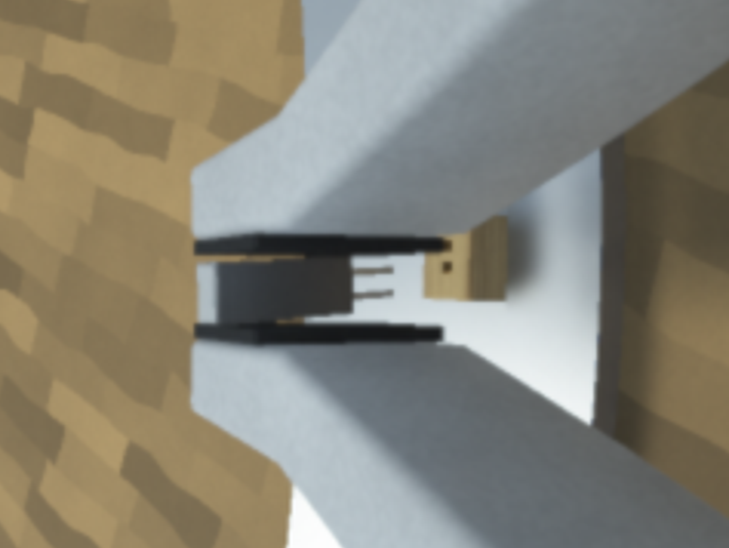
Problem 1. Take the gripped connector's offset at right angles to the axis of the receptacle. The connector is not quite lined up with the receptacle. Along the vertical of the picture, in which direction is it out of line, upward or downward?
Downward
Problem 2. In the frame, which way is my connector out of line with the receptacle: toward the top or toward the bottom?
bottom
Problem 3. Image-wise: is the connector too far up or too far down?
Too far down
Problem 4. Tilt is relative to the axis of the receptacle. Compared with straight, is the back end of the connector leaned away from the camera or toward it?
Away from the camera
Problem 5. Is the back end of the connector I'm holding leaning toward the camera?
No.
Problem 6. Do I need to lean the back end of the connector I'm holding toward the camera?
Yes.
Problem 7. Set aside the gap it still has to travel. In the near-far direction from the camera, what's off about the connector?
It's too near the camera.
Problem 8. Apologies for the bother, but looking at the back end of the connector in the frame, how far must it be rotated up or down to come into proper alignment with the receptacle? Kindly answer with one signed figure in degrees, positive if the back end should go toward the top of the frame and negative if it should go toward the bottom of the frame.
+3°
